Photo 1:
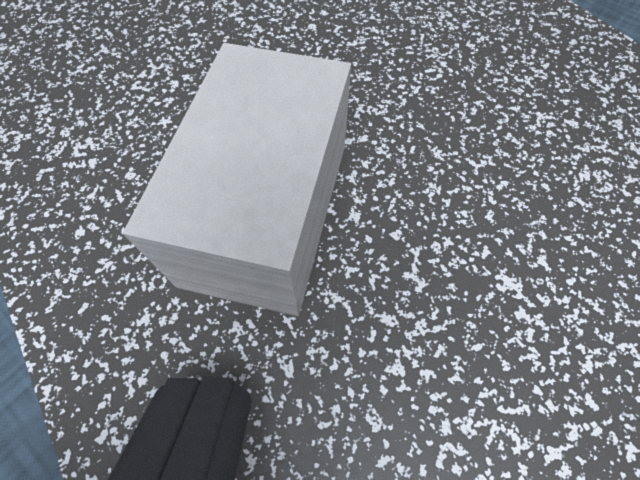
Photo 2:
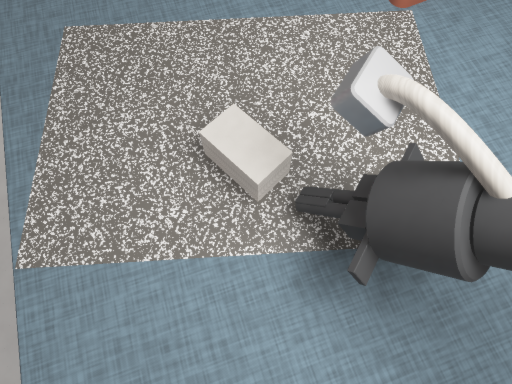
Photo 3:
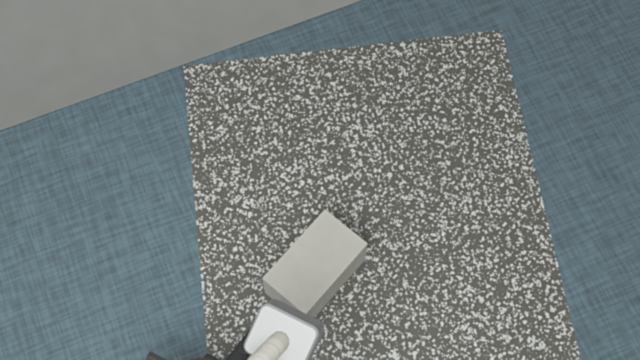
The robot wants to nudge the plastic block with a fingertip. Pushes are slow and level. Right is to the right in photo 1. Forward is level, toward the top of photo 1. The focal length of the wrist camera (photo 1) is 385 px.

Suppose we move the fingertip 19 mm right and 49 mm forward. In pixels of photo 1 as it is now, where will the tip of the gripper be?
(280, 239)

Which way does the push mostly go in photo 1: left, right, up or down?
up

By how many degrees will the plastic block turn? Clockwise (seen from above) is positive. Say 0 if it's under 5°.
-16

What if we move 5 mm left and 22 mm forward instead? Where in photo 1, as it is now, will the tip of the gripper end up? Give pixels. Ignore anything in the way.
(197, 320)

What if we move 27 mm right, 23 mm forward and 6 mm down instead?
(303, 320)
